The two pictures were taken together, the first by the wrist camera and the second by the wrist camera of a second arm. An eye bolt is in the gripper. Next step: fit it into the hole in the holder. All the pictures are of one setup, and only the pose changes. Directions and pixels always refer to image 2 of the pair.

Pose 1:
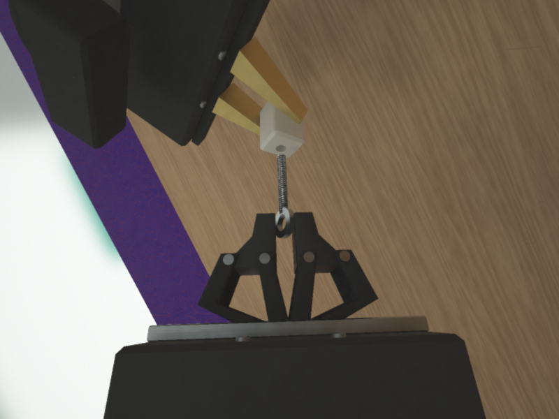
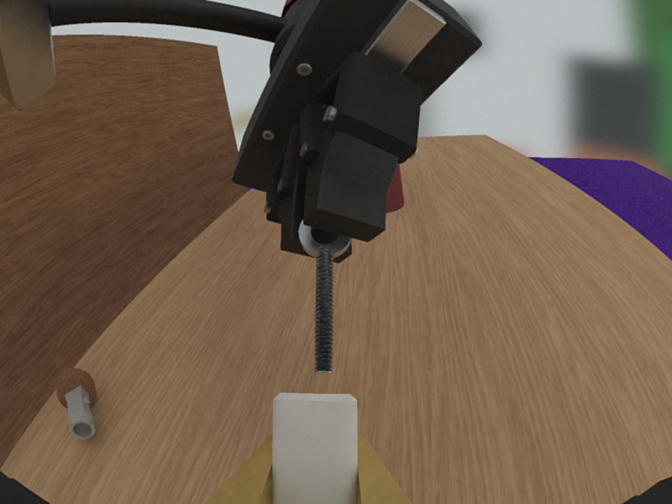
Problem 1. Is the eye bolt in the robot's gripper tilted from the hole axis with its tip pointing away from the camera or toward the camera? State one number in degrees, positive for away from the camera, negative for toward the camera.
0

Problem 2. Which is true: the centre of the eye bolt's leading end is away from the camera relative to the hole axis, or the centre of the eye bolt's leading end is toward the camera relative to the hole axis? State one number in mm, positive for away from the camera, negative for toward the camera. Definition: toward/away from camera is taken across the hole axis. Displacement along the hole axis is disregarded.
0.0

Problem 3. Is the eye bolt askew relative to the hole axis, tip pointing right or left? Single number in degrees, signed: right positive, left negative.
0

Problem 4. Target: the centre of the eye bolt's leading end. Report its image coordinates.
(323, 373)

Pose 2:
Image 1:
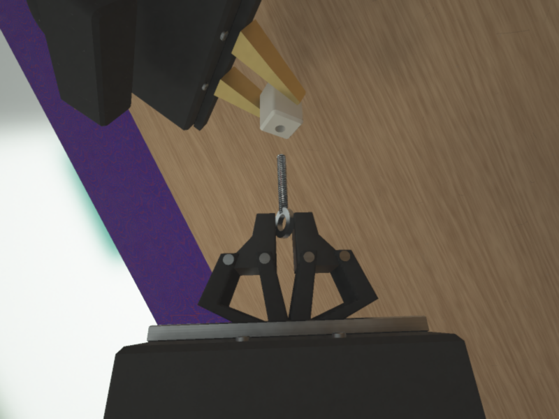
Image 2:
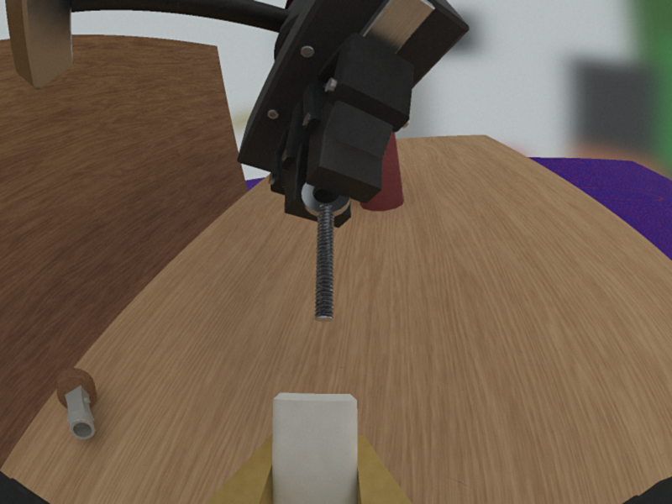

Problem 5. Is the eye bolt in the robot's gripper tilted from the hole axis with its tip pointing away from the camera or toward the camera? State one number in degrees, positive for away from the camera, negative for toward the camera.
0

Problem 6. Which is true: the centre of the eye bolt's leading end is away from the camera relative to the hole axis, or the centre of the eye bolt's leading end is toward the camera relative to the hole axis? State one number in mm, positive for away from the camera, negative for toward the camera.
0.0

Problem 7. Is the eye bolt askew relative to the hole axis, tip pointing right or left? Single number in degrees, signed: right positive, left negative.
0

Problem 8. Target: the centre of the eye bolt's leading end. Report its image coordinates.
(324, 320)

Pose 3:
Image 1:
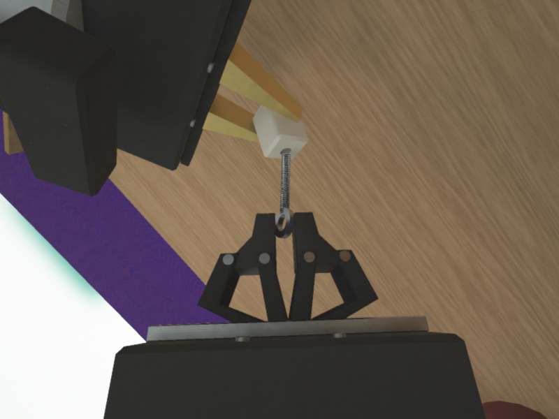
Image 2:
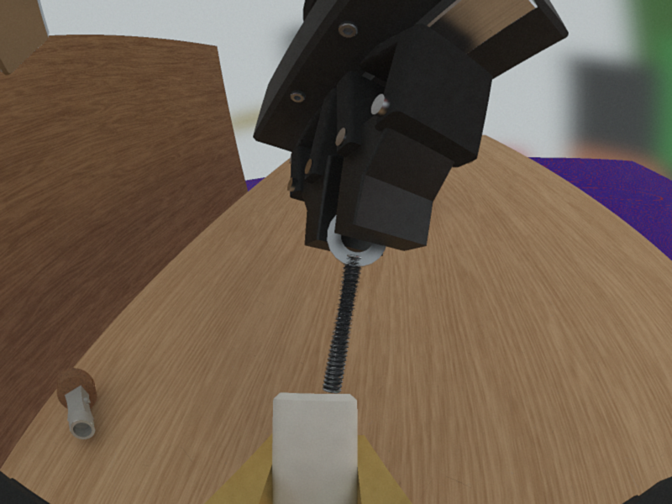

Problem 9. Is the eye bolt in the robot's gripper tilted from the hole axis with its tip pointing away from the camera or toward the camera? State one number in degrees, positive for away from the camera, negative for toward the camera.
16

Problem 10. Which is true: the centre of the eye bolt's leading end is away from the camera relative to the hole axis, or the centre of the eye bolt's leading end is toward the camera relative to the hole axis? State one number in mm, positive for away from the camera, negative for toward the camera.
1.1

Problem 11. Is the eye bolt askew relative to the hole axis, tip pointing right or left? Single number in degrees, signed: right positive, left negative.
-9

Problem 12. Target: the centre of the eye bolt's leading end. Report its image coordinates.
(331, 390)

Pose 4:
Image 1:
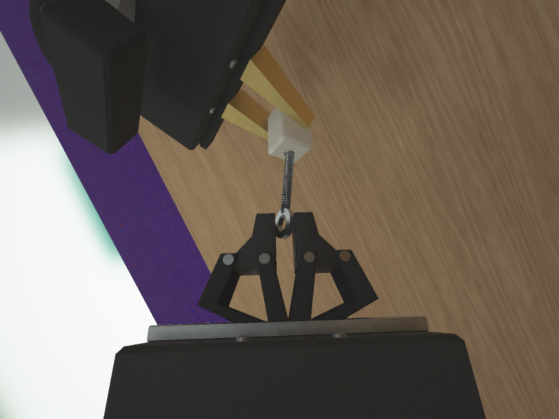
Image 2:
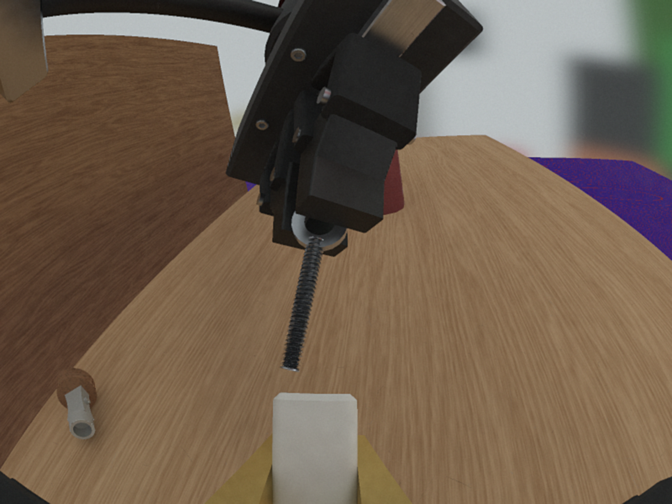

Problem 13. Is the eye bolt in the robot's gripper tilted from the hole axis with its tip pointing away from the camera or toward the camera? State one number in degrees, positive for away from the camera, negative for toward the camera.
3

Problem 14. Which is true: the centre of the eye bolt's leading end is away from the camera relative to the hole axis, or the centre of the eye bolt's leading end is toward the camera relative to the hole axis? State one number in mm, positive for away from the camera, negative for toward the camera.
-3.5

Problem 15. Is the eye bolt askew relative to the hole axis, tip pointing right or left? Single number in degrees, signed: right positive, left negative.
-9

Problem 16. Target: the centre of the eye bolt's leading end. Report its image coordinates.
(289, 370)

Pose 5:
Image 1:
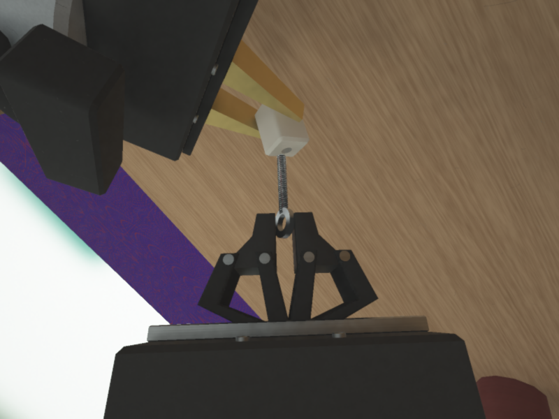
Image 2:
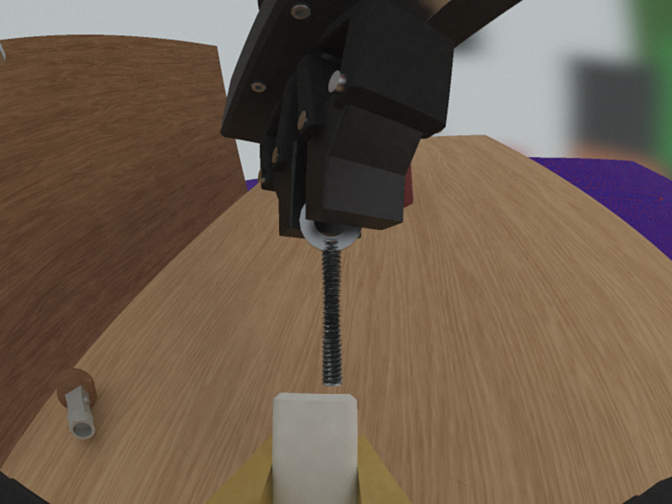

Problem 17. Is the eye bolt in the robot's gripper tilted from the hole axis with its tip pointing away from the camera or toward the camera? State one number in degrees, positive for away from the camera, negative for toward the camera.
15

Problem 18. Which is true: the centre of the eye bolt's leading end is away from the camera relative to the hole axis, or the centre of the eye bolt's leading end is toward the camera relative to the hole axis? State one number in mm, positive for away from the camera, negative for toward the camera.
-3.0

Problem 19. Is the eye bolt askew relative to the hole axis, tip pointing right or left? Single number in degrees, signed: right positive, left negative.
1

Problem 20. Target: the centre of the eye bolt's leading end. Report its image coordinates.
(332, 384)
